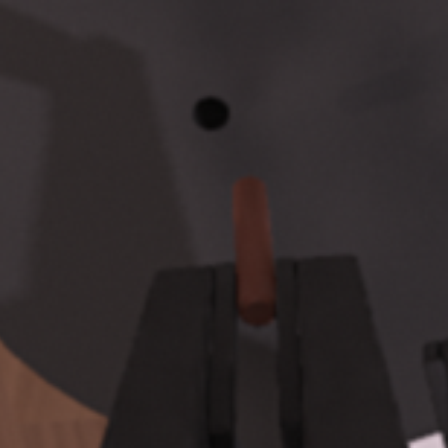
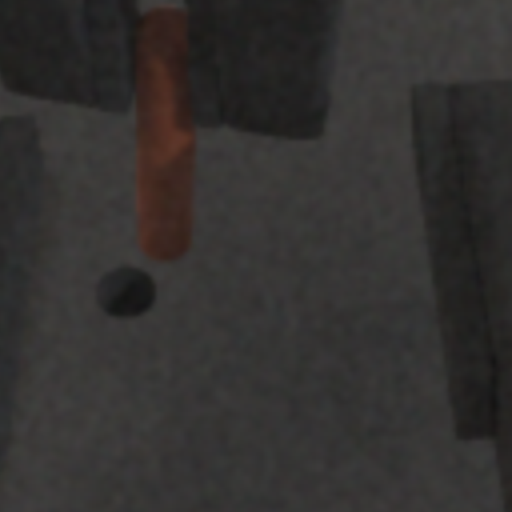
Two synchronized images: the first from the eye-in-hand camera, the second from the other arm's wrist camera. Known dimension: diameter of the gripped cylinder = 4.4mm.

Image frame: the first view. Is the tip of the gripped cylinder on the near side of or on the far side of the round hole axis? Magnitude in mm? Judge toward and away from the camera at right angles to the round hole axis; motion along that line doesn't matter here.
3 mm to the far side
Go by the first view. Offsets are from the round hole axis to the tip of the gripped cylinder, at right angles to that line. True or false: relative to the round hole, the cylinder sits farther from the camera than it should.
True
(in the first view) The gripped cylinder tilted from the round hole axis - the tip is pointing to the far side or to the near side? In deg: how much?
1 deg to the far side
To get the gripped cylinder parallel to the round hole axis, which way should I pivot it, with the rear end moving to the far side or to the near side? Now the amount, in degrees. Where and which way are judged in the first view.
1 deg to the far side
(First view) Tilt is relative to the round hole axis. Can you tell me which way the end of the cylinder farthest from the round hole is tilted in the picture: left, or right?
Right
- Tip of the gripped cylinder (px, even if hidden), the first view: [248, 189]
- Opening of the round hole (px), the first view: [211, 113]
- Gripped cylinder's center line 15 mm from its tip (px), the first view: [253, 252]
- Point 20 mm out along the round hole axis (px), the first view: [205, 185]
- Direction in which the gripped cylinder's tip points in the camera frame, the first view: [-0.05, -0.57, 0.82]
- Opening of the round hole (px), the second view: [125, 292]
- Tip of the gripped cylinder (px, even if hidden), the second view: [164, 242]
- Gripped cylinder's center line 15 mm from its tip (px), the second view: [166, 130]
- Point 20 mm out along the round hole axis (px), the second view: [111, 162]
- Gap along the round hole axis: 16 mm
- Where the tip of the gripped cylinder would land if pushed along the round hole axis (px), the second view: [172, 338]
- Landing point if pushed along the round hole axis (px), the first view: [249, 134]
